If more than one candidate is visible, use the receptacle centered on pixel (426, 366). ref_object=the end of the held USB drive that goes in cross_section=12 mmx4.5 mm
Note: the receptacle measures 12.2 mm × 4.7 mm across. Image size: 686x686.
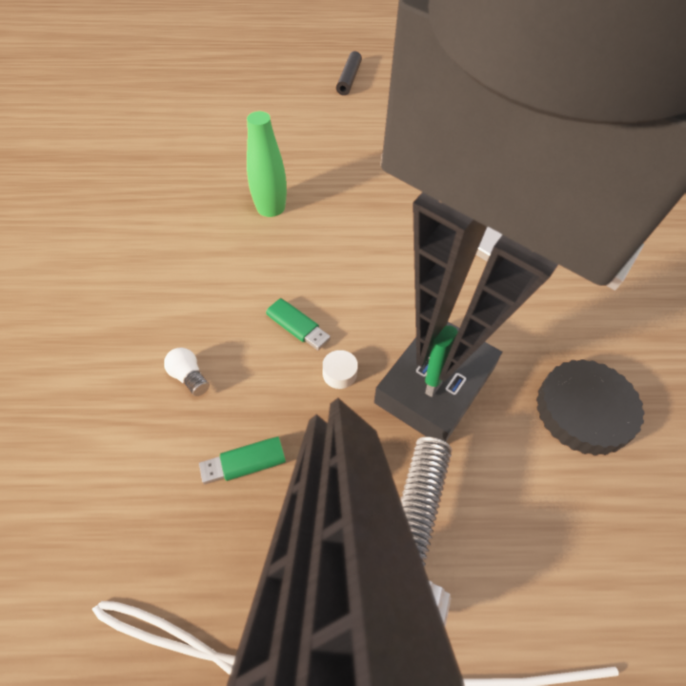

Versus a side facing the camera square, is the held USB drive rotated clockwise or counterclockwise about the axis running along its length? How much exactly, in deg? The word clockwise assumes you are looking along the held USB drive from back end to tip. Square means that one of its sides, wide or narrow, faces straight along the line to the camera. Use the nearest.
Clockwise, 19 deg
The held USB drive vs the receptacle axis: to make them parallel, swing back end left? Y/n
No
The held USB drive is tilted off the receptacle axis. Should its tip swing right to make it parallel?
No
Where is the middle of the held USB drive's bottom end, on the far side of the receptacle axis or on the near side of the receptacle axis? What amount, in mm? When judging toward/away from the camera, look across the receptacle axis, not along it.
Near side, 14 mm
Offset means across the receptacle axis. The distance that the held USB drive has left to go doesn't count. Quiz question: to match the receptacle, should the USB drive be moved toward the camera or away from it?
Away from it
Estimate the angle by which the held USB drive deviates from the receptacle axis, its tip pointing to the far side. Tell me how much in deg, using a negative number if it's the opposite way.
-6
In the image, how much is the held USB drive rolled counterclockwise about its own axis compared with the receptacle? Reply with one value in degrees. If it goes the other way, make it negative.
0
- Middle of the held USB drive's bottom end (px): (433, 388)
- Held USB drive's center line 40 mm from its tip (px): (443, 344)
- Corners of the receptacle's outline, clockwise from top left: (427, 357), (434, 361), (424, 375), (417, 371)
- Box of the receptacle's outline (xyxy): [417, 357, 434, 375]
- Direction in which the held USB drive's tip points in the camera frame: [0.00, 0.65, 0.76]
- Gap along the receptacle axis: 2 mm
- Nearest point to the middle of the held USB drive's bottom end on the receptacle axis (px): (426, 364)
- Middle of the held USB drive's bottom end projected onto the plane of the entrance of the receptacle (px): (433, 389)
